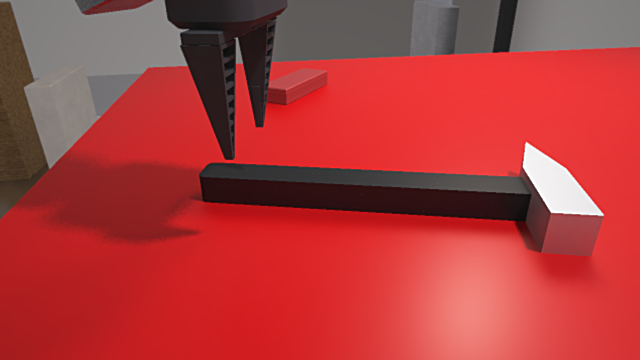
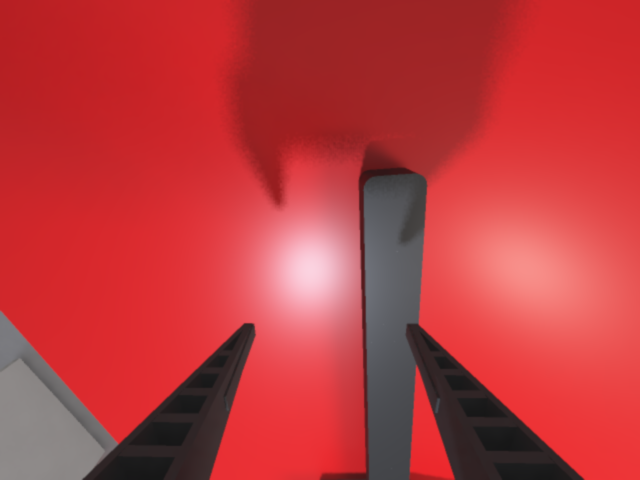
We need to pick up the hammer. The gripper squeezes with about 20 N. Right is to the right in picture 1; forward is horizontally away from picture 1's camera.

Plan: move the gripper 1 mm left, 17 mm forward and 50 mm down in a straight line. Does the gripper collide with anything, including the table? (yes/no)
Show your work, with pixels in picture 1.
Path of the gripper's tip: (246, 141) to (254, 196)
Height above the table: 58 mm to 8 mm
After 40 mm, a finger hits the hammer at (267, 167).
Answer: yes
